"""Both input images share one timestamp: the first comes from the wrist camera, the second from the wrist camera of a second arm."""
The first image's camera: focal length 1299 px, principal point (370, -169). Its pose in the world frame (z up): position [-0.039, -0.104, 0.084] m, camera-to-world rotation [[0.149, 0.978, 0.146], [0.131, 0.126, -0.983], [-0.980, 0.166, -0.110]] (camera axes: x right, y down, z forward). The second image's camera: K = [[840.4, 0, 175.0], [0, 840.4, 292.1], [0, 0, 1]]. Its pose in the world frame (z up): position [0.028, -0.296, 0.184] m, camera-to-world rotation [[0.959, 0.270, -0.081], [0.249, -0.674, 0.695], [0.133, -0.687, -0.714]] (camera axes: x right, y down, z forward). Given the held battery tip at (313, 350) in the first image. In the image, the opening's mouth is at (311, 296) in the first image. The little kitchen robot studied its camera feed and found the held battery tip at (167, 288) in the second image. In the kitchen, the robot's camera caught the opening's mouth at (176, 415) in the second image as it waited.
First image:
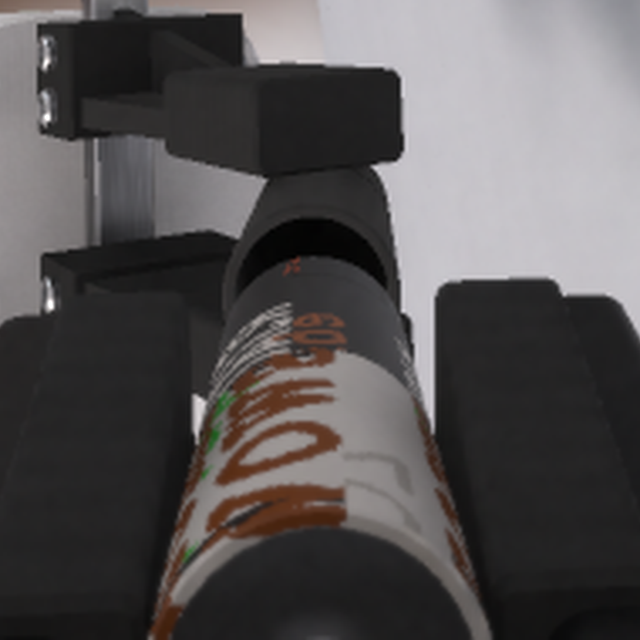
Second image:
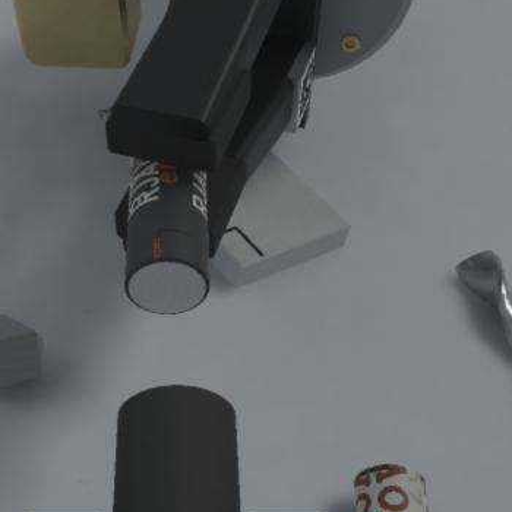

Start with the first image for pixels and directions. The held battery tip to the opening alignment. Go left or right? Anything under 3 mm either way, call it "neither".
neither
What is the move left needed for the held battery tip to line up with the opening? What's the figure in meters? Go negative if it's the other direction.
0.0010
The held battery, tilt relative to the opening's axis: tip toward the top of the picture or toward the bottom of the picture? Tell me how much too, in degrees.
0°
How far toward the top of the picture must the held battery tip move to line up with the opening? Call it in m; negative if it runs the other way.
-0.0016
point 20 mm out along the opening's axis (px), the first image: (303, 354)
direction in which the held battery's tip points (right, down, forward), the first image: [-0.05, 0.12, 0.99]
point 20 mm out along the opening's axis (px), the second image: (176, 308)
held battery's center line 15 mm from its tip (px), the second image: (167, 226)
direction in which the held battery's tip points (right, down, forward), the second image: [0.00, 0.75, -0.66]
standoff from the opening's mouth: 0.0251 m
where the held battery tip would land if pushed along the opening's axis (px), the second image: (166, 419)
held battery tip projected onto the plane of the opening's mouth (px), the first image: (322, 278)
